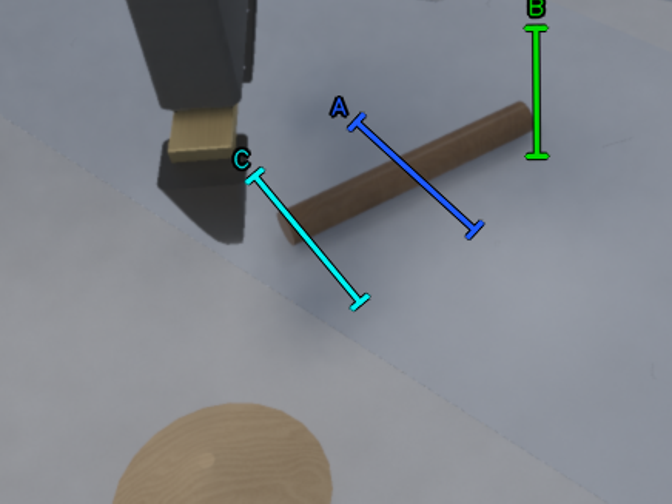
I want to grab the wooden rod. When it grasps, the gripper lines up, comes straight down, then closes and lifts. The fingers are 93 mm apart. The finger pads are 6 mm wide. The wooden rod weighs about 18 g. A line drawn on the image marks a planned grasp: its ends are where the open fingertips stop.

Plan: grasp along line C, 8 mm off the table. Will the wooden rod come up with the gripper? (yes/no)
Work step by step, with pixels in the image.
Open fingertips: [254, 175] and [360, 302]
Way in: clear.
The fingers overlap it by 9 mm from their tips.
Width at the pads: 16 mm
Once gripped, the pads press on it head-on.
Weight: about 18 g
Center of mass: [411, 169], 62 mm horizontally from the middle of where it's gripped
The pads can hold that.
Answer: yes
